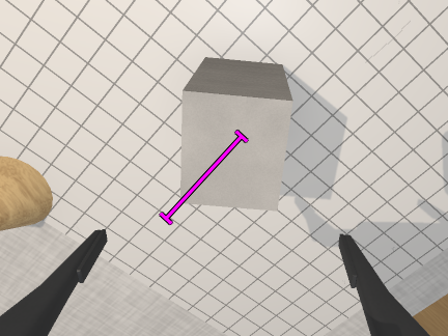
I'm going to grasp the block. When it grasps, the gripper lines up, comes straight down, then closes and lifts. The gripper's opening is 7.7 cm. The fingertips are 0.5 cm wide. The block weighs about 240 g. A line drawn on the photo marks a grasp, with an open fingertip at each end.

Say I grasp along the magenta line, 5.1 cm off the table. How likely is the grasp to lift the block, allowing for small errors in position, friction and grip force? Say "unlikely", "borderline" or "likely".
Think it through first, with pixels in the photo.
Open fingertips: (166, 218) and (241, 136)
Way in: a finger hits the block at (237, 153).
Answer: unlikely
